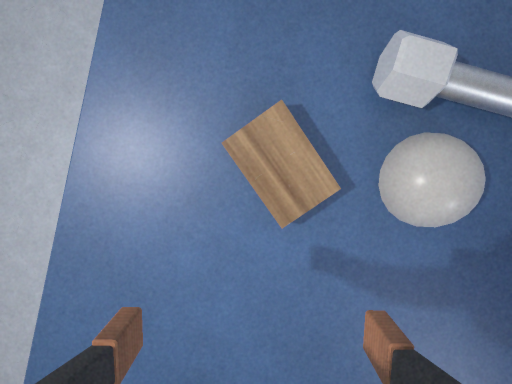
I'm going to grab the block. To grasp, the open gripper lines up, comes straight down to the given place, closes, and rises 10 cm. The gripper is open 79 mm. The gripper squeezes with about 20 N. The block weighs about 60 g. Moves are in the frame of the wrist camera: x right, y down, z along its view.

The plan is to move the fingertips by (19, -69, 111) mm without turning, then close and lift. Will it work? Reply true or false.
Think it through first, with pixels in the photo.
Open fingertips: (226, 164) and (332, 165)
Their height above the table: 14 mm
Way in: clear.
The fingers overlap it by 13 mm from their tips.
Width at the pads: 72 mm
Once gripped, the pads press on it about 20° from head-on.
Weight: about 60 g
Center of mass: (280, 165), 0 mm horizontally from the middle of where it's gripped
The pads can hold that.
Answer: true

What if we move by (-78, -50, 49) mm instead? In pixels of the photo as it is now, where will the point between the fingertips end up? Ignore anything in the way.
(105, 189)
